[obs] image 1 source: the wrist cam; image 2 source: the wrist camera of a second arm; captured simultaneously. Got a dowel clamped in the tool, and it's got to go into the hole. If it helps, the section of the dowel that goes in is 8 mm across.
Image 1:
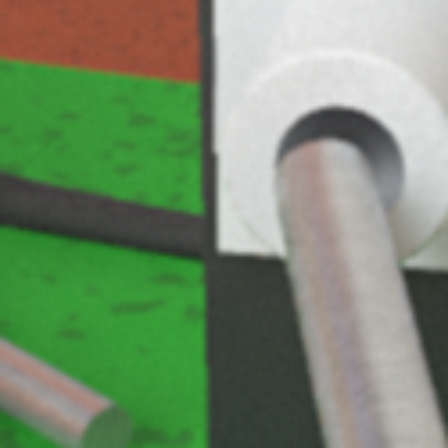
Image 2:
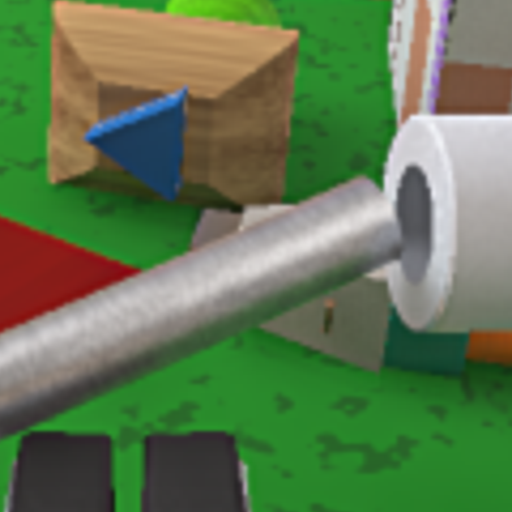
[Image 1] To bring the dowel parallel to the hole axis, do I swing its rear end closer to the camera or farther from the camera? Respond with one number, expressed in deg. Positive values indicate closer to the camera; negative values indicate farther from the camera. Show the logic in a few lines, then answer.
Tip at (322, 182)
20 mm back along its center line: (365, 357)
If it were straight, that would be at (282, 291)
The difference has a component of 44.8 px farther from the camera
At about 12.77 px/mm, that's 44.8 / 12.77 = 3.5 mm
Its rear end leans asin(3.5 / 20) = 10° that way, so its tip points closer to the camera
Answer: +10
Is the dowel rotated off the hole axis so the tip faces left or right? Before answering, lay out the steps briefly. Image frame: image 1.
Tip at (322, 182)
20 mm back along its center line: (365, 357)
If it were straight, that would be at (282, 291)
The difference has a component of 101.2 px right
At about 14.45 px/mm, that's 101.2 / 14.45 = 7.0 mm
Its rear end leans asin(7.0 / 20) = 20° that way, so its tip points left
Answer: Left
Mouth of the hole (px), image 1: (340, 169)
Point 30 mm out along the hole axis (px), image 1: (281, 338)
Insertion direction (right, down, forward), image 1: [0.10, -0.56, 0.82]
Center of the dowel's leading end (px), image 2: (377, 219)
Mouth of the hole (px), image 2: (413, 223)
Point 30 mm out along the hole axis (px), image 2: (67, 228)
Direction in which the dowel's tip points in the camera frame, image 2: [0.90, -0.37, 0.24]
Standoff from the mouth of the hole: 3.0 mm
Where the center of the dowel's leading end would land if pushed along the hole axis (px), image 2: (410, 218)
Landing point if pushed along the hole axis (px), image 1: (327, 168)
